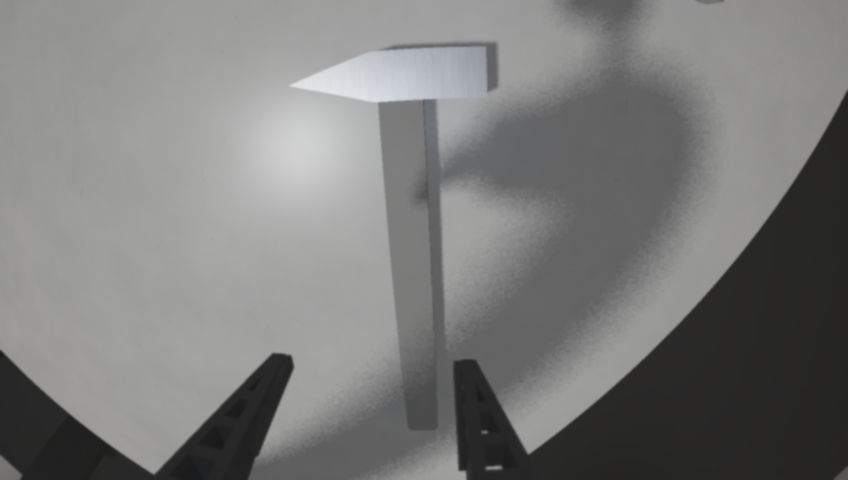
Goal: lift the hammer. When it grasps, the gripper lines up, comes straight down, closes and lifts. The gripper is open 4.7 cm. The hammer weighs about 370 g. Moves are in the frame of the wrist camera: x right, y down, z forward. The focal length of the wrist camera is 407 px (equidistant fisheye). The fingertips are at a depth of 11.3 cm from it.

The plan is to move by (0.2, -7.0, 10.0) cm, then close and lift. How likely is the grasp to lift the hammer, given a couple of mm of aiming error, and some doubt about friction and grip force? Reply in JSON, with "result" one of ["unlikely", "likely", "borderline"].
{"result": "likely"}

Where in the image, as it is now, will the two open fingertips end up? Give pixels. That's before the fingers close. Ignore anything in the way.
(355, 176) and (443, 175)

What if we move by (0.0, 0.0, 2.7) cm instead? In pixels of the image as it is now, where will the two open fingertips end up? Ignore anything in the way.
(316, 339) and (447, 343)

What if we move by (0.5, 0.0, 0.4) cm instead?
(313, 358) and (469, 362)

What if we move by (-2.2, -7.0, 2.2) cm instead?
(254, 144) and (383, 138)

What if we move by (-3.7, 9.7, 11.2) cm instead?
(303, 450) and (376, 456)

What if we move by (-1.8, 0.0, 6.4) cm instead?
(299, 318) and (402, 321)

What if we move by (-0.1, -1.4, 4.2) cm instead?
(323, 296) and (443, 298)

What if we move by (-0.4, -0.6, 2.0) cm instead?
(300, 325) and (438, 329)
